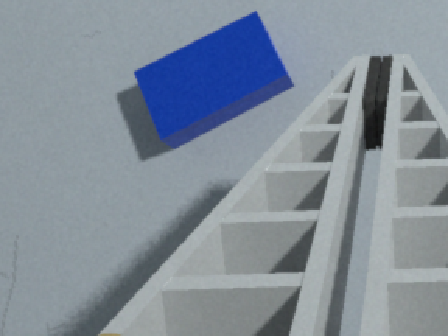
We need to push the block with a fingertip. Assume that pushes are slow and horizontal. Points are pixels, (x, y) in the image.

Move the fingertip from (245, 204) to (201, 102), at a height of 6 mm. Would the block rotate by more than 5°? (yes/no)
yes
